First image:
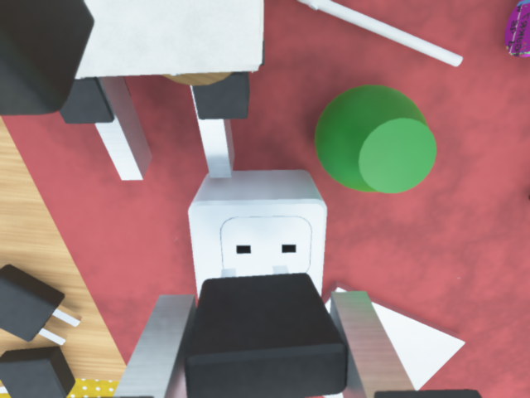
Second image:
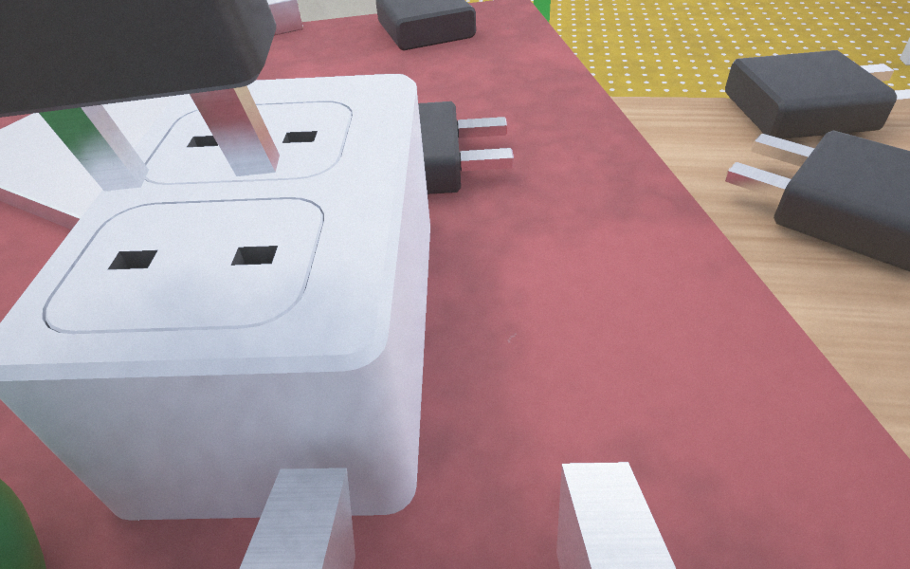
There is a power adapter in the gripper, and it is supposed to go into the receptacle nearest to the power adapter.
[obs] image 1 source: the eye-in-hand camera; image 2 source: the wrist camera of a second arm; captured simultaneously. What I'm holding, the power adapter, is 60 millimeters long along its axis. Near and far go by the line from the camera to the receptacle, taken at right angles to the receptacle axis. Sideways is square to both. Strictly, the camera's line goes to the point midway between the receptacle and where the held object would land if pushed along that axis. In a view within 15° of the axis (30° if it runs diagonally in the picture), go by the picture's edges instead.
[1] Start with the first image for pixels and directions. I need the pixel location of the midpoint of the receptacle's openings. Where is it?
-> (266, 249)
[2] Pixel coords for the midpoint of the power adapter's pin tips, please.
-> (254, 270)
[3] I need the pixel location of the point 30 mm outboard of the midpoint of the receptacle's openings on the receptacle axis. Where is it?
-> (267, 289)
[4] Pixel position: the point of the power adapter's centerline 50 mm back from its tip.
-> (265, 350)
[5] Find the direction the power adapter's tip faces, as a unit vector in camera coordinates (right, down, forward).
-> [-0.09, -0.21, 0.97]
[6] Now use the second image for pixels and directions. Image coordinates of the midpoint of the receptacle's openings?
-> (193, 257)
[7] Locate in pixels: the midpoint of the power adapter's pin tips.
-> (193, 175)
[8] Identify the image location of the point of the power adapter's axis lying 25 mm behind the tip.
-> (96, 27)
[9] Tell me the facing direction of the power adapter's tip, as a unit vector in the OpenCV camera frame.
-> [0.13, 0.60, 0.79]
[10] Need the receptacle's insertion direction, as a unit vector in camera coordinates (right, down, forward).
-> [0.05, 0.72, 0.69]
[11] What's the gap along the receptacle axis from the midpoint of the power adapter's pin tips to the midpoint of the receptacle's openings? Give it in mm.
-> 16.3 mm
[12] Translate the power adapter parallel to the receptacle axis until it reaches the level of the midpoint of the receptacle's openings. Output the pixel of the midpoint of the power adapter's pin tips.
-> (226, 253)
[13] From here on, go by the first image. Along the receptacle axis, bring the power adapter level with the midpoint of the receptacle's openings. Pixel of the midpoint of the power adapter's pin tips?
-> (254, 250)
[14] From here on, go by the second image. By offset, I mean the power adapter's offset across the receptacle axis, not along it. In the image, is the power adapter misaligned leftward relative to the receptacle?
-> No
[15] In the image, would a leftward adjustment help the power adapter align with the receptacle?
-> Yes
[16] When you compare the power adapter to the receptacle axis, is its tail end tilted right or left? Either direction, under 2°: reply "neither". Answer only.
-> left
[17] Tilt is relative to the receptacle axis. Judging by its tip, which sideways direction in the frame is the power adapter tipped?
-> Right
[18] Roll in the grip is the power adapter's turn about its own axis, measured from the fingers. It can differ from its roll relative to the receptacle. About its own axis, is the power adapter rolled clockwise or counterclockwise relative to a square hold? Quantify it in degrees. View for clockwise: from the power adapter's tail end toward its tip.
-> 0°
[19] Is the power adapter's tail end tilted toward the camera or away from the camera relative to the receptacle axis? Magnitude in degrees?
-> toward, 6°
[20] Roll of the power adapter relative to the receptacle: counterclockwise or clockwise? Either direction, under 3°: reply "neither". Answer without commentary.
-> neither
